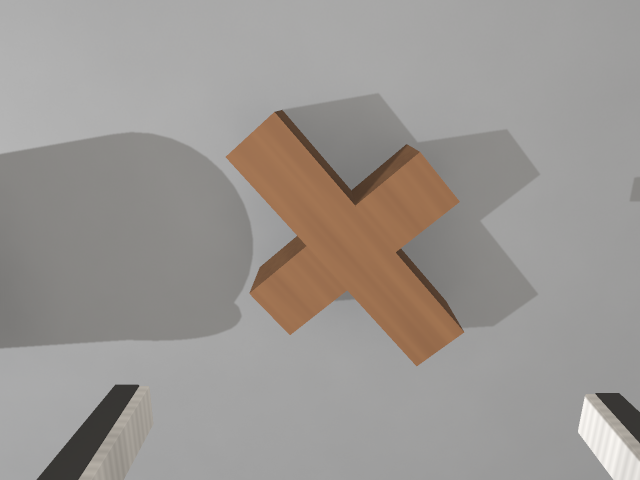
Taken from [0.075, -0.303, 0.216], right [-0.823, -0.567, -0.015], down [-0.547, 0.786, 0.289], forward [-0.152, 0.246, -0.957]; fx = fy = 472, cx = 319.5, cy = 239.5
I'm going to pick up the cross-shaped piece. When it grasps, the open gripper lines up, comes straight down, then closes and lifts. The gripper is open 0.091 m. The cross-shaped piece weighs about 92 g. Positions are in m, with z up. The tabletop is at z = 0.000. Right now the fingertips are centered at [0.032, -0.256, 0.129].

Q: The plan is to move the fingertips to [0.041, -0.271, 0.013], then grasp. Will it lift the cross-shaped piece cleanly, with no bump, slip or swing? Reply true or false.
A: true

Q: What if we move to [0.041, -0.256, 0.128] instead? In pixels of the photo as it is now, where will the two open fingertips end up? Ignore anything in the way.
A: [116, 377] and [542, 384]

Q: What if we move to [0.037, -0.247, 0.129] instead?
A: [111, 421] and [532, 429]

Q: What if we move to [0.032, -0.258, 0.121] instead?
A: [169, 376] and [567, 383]

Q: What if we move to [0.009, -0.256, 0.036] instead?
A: [280, 289] and [503, 292]

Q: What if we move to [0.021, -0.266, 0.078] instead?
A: [255, 297] and [543, 302]

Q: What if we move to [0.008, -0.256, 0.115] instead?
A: [254, 415] and [620, 421]
